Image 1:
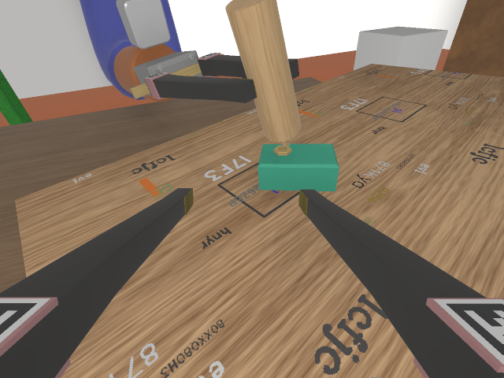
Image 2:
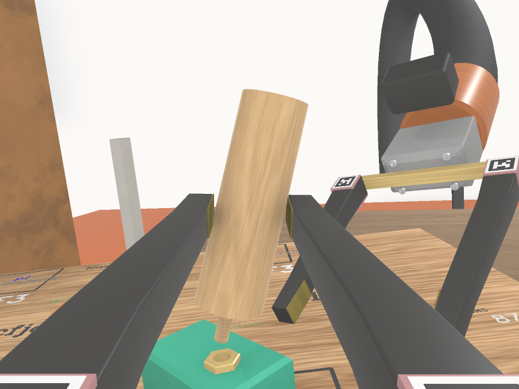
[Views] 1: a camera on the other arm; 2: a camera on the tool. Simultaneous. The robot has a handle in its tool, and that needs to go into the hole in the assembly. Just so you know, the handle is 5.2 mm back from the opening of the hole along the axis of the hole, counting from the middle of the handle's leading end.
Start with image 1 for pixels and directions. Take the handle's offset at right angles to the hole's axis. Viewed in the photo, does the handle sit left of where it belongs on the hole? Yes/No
No
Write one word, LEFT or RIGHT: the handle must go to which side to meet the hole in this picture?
LEFT
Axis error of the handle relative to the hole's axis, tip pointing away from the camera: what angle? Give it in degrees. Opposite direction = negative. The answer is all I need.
15
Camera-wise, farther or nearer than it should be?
Nearer
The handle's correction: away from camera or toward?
Away from the camera.
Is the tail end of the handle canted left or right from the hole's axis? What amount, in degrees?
Left, 11 degrees
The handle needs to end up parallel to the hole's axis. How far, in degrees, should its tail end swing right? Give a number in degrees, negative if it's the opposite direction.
11
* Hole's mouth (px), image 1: [282, 148]
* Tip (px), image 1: [286, 144]
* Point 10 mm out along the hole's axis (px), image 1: [282, 137]
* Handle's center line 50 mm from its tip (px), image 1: [271, 85]
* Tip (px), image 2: [221, 339]
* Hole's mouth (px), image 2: [221, 357]
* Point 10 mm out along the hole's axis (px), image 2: [218, 333]
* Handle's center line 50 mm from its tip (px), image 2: [248, 218]
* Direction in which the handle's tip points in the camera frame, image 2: [-0.22, 0.97, 0.11]
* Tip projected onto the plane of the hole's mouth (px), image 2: [222, 351]
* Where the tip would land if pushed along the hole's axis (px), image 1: [286, 150]
